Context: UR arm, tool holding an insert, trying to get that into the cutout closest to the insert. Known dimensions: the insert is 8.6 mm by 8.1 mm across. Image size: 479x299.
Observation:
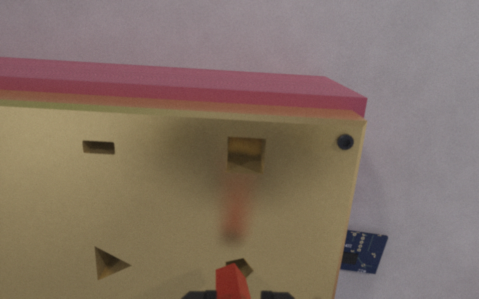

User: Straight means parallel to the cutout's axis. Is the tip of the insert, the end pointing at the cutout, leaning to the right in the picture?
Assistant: No

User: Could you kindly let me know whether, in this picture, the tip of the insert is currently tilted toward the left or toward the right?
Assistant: The tip is tilted toward the left.

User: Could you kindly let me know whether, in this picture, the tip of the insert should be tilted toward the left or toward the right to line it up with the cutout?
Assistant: The tip should be tilted toward the right.

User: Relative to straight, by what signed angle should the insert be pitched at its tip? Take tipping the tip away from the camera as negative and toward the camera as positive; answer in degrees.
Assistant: +18°

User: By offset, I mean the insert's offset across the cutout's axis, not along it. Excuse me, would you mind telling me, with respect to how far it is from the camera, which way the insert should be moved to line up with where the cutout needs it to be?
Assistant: Farther from the camera

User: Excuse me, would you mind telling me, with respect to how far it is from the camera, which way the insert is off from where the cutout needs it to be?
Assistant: Too near the camera

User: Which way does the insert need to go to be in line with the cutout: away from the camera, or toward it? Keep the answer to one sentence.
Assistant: It needs to go away from the camera.

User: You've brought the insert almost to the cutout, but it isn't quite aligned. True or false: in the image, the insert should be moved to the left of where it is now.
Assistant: False

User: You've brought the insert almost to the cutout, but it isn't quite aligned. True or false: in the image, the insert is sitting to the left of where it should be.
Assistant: True
